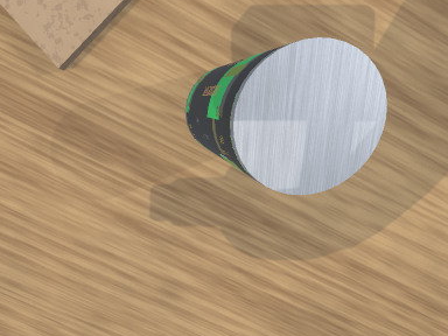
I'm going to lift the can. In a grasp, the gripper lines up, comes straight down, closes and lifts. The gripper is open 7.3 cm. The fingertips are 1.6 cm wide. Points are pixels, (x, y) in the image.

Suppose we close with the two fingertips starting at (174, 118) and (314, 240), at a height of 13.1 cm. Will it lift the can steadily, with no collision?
No.
